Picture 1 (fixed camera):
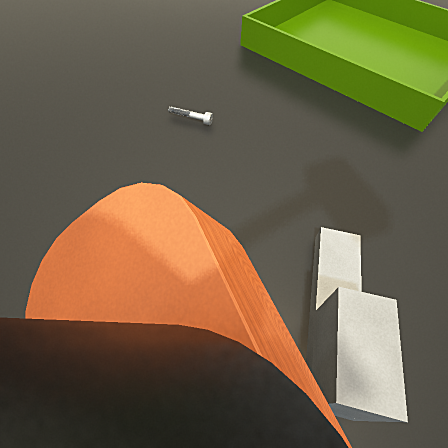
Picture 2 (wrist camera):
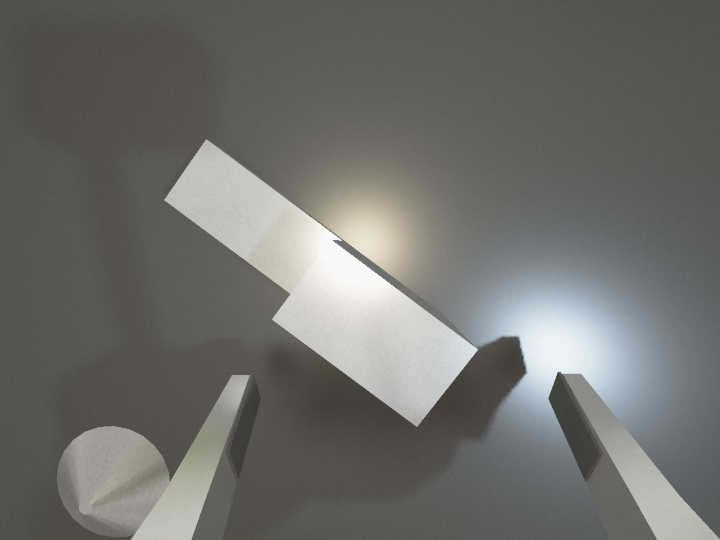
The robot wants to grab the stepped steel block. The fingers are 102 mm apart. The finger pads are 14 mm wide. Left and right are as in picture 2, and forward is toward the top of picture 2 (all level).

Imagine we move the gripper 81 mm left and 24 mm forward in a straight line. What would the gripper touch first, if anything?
The stepped steel block
